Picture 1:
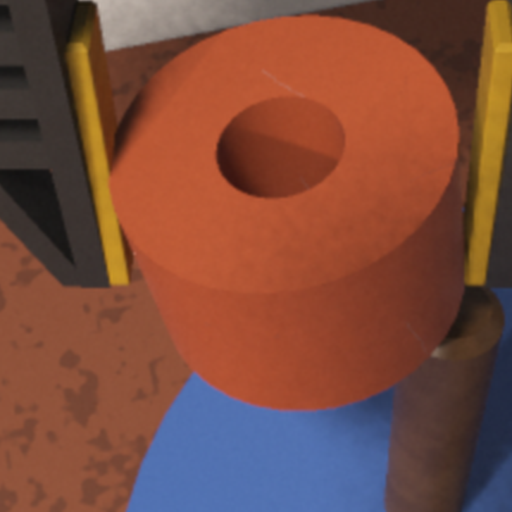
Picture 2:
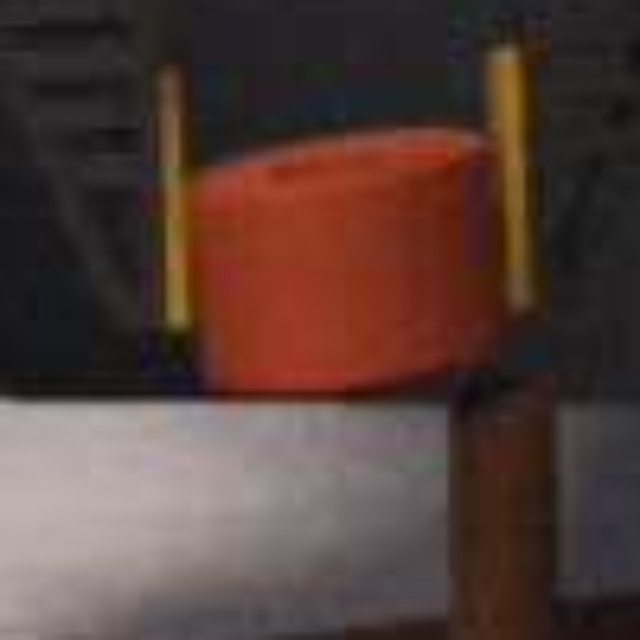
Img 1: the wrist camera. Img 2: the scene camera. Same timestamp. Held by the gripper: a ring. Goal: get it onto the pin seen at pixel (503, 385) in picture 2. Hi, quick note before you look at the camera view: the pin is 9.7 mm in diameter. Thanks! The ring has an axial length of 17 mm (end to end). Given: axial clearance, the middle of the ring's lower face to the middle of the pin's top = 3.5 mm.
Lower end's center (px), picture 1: [312, 281]
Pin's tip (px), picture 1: [454, 307]
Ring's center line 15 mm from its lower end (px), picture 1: [284, 166]
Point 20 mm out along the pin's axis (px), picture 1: [478, 155]
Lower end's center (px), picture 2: [356, 354]
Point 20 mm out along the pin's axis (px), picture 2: [502, 162]
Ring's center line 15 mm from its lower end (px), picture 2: [332, 190]
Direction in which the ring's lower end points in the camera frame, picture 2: [0.18, 0.94, 0.28]
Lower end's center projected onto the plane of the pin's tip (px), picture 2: [357, 393]
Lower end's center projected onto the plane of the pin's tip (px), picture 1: [312, 304]
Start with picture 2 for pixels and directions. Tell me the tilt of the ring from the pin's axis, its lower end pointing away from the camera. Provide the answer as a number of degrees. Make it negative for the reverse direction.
2
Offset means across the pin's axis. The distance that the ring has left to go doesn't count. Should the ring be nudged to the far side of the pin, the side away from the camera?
Yes
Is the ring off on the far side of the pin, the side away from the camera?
No
